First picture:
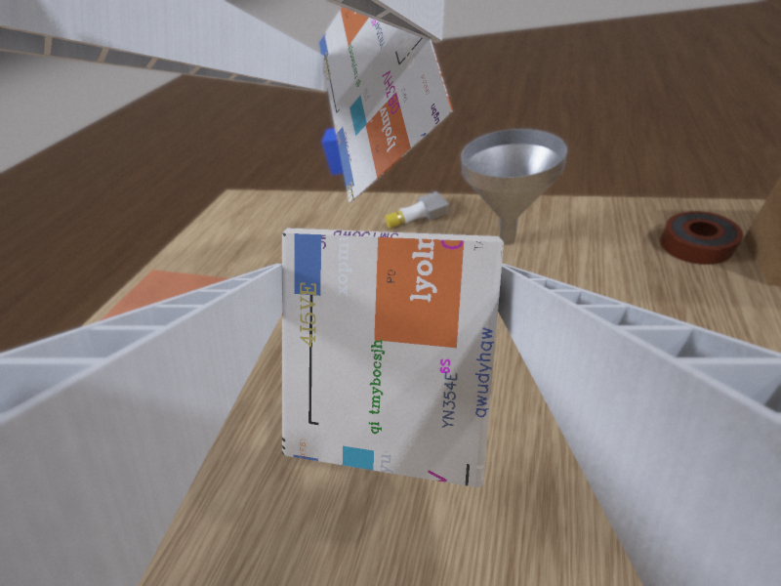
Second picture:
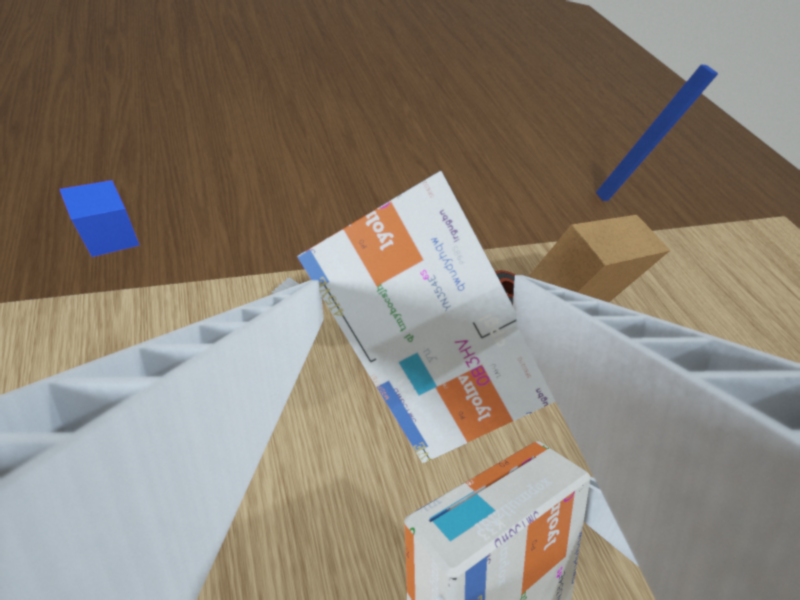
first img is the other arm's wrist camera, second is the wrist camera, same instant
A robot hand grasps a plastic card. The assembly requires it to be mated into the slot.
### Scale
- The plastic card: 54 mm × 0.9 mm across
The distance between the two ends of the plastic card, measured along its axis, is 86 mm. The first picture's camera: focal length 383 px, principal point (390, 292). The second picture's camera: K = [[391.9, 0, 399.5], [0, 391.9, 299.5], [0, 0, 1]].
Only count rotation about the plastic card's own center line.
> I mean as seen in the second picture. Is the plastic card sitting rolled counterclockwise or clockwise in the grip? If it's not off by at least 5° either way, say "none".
none
